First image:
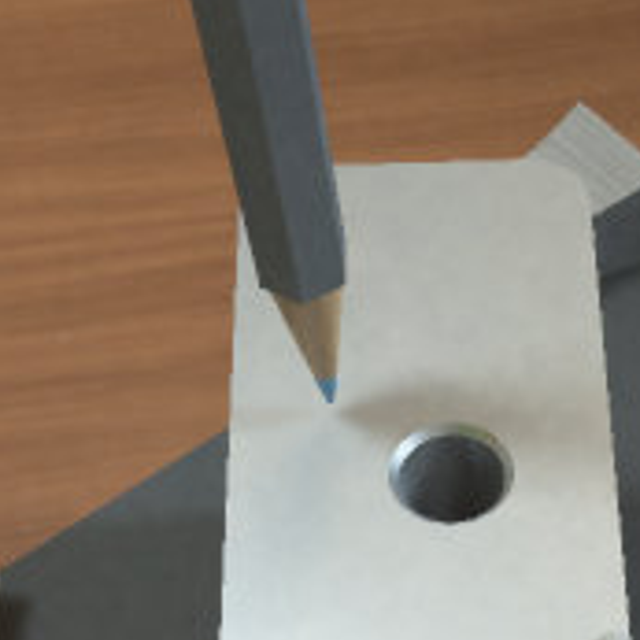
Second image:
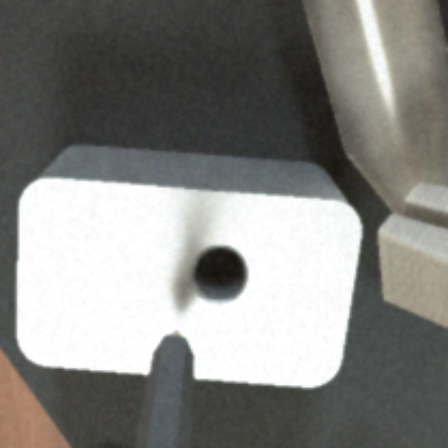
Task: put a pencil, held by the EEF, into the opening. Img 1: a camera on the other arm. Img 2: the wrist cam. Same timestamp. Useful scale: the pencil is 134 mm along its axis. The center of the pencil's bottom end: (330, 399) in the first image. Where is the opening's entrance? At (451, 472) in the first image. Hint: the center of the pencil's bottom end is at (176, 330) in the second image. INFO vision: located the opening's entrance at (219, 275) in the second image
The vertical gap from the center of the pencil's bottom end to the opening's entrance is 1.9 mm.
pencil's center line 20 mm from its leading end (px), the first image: (299, 246)
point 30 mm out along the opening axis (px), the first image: (430, 242)
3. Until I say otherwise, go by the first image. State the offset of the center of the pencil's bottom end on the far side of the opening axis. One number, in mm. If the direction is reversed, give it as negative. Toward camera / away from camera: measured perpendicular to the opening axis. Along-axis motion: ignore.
9.3
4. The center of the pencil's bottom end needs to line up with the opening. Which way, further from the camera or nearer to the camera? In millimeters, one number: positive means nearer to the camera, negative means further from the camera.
9.3
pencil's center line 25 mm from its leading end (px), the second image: (172, 364)
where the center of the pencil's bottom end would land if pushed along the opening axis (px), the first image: (332, 412)
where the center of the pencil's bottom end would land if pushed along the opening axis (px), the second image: (176, 328)
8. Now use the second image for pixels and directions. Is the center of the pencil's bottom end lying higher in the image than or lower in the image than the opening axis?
lower
